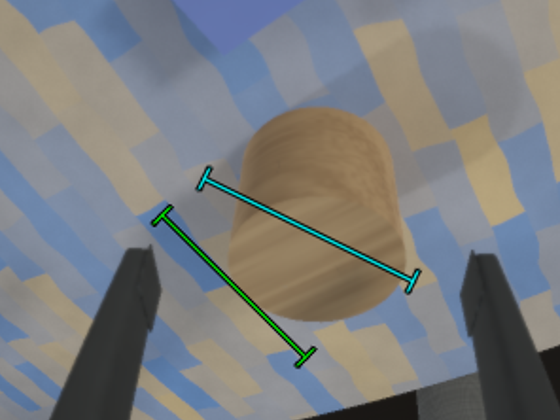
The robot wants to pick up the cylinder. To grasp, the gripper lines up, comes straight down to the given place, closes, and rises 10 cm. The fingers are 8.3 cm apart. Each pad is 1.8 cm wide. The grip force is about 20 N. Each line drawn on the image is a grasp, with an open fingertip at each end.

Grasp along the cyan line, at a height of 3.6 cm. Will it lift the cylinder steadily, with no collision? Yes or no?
Yes
